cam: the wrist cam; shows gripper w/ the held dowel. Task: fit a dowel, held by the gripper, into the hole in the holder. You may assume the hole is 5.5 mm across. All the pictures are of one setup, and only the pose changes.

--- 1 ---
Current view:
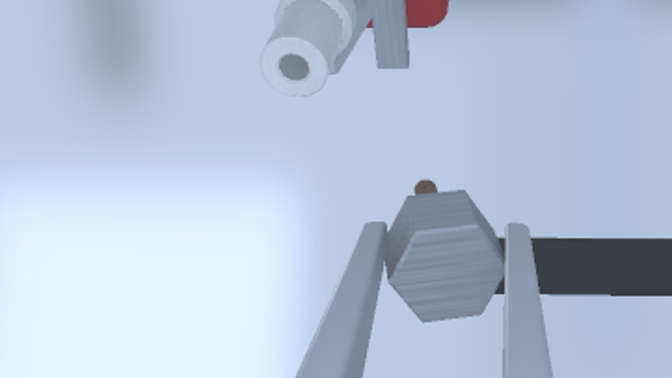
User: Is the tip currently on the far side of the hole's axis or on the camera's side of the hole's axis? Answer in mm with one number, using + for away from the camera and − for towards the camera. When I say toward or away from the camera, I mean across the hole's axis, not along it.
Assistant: 12.8
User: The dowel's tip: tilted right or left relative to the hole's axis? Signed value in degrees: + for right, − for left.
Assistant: -8
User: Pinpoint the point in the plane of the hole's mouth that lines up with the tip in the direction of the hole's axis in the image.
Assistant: (429, 164)
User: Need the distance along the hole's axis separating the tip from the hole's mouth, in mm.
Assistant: 8.1 mm

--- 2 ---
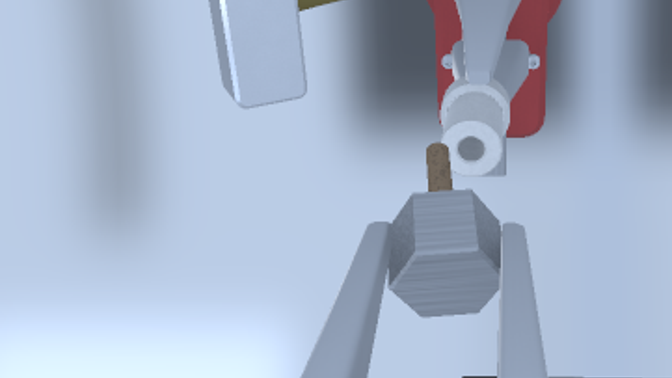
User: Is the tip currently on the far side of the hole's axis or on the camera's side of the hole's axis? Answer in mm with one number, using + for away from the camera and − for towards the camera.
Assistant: -4.7
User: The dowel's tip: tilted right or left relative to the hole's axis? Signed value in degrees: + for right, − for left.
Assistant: -10
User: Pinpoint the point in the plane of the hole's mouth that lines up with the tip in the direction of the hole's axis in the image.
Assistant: (443, 124)
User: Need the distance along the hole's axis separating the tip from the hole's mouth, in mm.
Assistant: 12.7 mm

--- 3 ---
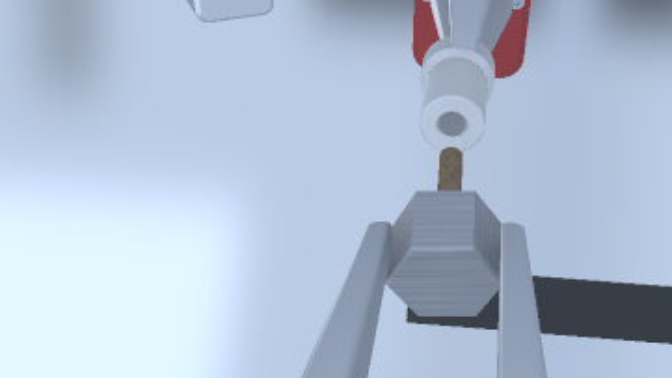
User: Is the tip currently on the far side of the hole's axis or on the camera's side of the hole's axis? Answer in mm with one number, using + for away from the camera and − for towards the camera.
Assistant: 3.1
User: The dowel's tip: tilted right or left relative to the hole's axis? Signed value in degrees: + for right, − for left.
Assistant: -2
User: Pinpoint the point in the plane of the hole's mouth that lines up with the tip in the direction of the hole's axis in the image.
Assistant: (453, 139)
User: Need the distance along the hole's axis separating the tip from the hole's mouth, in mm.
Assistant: 5.8 mm

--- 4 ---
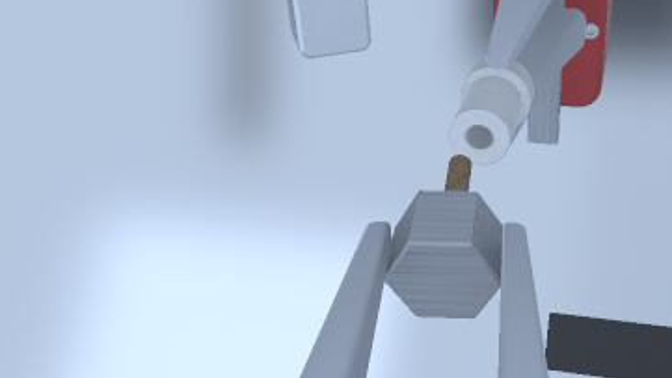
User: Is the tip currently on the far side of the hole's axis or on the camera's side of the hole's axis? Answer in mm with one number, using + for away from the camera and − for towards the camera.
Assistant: -0.5
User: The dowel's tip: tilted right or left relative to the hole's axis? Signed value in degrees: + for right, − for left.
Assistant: -9
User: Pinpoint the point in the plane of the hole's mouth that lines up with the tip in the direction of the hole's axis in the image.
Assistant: (473, 134)
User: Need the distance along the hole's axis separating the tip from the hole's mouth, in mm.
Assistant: 11.9 mm
